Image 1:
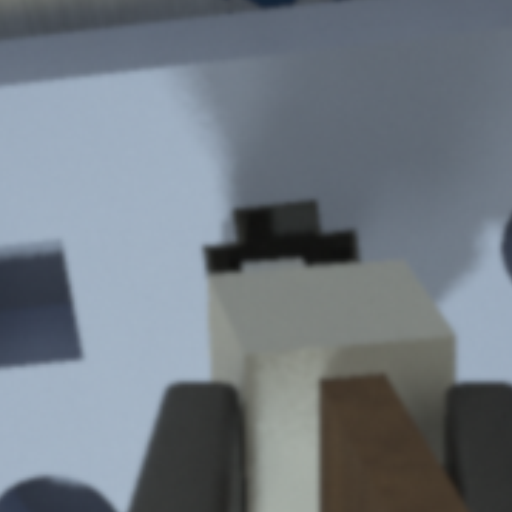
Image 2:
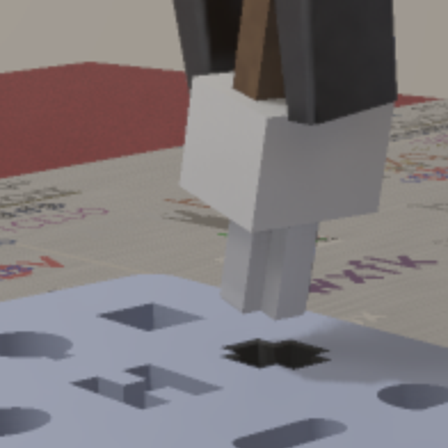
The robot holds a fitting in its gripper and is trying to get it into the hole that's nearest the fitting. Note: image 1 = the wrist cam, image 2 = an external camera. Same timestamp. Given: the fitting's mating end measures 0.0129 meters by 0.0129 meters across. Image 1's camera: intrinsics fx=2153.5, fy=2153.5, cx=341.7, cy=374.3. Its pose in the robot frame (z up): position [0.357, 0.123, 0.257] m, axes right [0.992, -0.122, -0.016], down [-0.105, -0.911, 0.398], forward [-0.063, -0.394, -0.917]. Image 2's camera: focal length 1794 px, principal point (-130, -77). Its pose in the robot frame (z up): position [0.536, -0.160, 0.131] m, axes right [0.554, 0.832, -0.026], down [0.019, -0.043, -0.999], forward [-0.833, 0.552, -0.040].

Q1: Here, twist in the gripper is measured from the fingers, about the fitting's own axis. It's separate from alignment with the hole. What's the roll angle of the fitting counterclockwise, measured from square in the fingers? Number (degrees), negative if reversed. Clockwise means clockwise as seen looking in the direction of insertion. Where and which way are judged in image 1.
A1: 0
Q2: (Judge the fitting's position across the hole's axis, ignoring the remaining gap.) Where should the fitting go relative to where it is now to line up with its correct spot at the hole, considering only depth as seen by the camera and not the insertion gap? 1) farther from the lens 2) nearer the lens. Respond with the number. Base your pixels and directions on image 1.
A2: 2
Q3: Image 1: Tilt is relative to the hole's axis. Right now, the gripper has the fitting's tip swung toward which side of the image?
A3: Left
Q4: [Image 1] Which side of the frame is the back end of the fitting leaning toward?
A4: Right
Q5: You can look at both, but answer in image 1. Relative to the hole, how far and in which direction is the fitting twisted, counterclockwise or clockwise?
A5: It's twisted 7° clockwise.
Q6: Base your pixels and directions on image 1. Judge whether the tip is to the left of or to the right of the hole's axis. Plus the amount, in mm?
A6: Left, 0.8 mm
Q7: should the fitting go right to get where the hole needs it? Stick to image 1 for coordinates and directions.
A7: yes
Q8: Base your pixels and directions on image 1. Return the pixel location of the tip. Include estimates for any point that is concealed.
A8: (271, 320)
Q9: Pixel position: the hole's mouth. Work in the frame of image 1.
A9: (284, 277)
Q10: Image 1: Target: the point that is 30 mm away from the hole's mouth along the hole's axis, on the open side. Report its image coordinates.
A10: (271, 396)
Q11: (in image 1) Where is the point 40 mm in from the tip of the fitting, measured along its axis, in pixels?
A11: (364, 502)
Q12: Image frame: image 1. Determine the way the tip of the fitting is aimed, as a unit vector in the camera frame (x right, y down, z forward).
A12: [-0.22, -0.40, 0.89]
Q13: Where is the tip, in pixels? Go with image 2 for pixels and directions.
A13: (263, 300)
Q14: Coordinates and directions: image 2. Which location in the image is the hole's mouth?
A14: (275, 353)
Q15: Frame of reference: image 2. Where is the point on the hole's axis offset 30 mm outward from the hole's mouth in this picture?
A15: (272, 163)
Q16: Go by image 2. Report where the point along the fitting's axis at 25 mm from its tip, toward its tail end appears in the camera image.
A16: (284, 151)
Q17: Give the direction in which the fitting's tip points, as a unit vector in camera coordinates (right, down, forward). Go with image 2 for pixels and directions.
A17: [-0.07, 0.96, 0.25]
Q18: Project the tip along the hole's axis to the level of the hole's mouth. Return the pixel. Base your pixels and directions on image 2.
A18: (264, 353)
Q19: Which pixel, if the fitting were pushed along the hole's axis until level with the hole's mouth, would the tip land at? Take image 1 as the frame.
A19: (275, 289)
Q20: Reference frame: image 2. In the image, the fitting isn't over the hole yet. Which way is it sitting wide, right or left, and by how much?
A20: Left, 1.7 mm
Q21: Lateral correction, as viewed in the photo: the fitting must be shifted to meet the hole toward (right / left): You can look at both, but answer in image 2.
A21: Right
